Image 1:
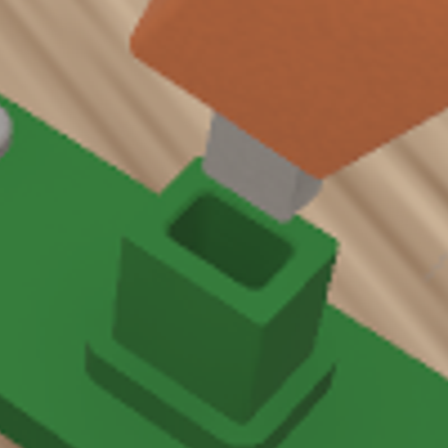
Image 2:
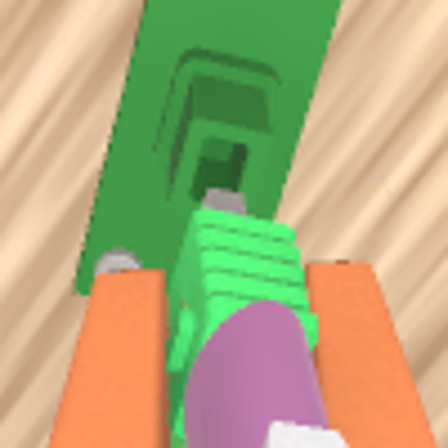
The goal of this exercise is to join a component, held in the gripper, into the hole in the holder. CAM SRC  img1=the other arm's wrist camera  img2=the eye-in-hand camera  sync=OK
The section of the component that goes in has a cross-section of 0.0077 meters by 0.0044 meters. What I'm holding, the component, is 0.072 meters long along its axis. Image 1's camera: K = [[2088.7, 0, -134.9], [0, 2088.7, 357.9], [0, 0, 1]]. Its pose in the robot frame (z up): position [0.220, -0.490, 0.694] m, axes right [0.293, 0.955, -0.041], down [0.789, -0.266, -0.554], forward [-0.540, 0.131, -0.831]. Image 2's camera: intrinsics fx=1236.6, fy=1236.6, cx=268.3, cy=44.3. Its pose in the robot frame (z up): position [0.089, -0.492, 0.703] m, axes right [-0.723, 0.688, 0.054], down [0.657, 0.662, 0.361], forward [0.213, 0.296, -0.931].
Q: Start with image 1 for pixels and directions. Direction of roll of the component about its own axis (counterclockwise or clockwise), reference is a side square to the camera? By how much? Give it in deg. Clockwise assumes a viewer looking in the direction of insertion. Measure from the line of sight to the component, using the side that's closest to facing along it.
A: clockwise, 27°

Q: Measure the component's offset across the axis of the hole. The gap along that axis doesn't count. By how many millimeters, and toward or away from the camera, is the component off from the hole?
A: 0.7 mm toward the camera.

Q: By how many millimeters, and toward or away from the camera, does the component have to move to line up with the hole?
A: 0.7 mm away from the camera.

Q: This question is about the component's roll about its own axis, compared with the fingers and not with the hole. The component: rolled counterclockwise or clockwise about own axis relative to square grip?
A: clockwise

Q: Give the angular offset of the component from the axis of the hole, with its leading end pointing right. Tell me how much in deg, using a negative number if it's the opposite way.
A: -2

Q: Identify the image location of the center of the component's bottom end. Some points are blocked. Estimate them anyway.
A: [260, 181]

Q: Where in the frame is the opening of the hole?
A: [230, 238]

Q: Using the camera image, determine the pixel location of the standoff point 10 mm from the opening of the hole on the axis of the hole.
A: [245, 153]

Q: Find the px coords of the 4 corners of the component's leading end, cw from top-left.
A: [198, 170], [235, 138], [321, 193], [285, 226]

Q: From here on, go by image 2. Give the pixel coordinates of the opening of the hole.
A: [219, 174]

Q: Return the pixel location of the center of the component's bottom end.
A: [216, 217]

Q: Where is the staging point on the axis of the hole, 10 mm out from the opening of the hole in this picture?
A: [220, 214]

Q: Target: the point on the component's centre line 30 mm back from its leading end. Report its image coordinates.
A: [243, 376]

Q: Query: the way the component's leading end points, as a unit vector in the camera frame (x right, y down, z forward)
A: [-0.12, -0.37, 0.92]

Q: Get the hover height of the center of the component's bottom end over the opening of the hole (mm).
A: 8.1 mm

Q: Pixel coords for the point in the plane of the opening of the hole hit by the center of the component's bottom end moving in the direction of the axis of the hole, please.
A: [215, 185]

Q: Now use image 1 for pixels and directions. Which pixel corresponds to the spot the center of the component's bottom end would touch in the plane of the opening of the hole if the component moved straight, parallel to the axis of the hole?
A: [247, 248]

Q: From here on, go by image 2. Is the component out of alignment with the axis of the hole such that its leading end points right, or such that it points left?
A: left

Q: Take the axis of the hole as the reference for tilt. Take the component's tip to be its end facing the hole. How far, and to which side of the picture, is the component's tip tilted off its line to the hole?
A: 4° to the left
